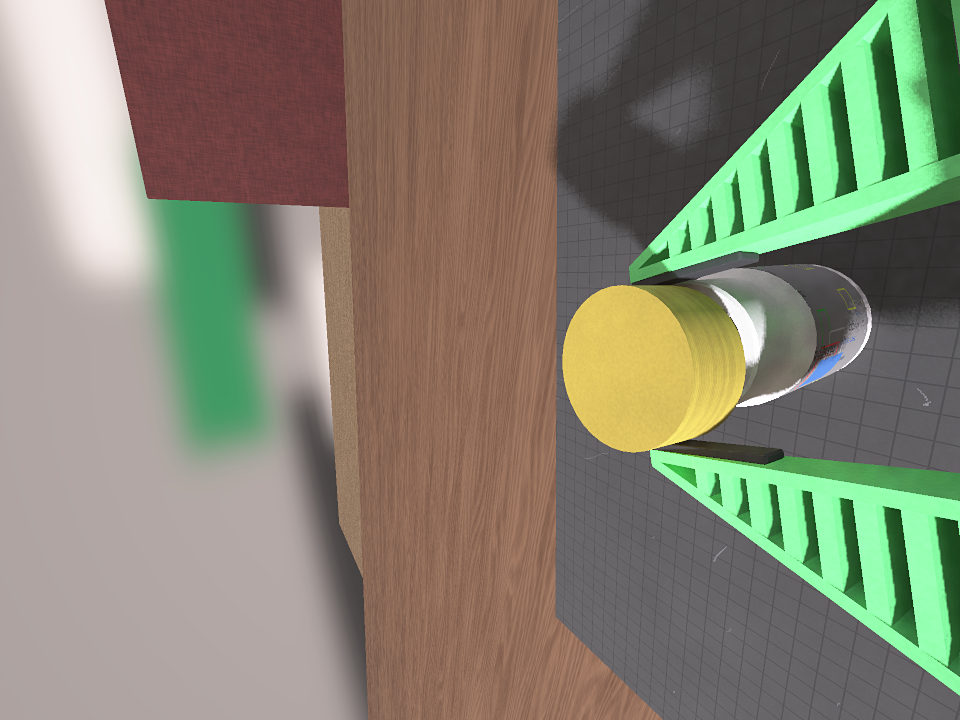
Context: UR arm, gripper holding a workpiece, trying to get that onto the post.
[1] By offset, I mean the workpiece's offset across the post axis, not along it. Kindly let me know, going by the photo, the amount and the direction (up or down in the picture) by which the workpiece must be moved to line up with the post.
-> Up, 2.3 mm

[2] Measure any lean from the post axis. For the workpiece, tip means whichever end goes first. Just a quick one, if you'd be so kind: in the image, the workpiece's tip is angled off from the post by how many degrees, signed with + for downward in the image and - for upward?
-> +5°

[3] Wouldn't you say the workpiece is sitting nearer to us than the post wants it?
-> No

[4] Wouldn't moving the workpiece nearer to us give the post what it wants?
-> Yes

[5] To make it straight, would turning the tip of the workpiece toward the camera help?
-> No

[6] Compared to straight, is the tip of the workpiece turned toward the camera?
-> Yes
